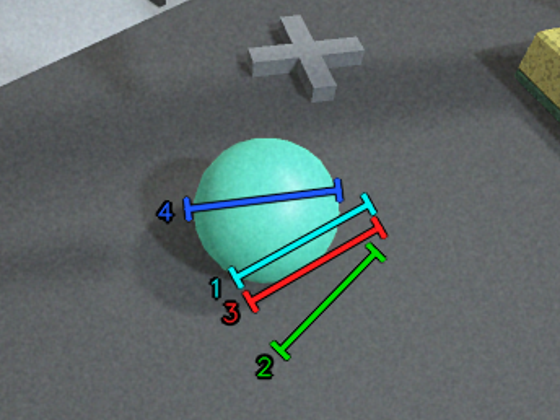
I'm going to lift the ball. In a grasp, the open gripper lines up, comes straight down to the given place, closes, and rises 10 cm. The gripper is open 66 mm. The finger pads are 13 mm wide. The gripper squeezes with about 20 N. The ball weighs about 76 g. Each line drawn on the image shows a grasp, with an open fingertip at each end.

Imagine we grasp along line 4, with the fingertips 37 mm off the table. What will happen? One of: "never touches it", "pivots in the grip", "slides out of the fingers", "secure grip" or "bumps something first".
secure grip
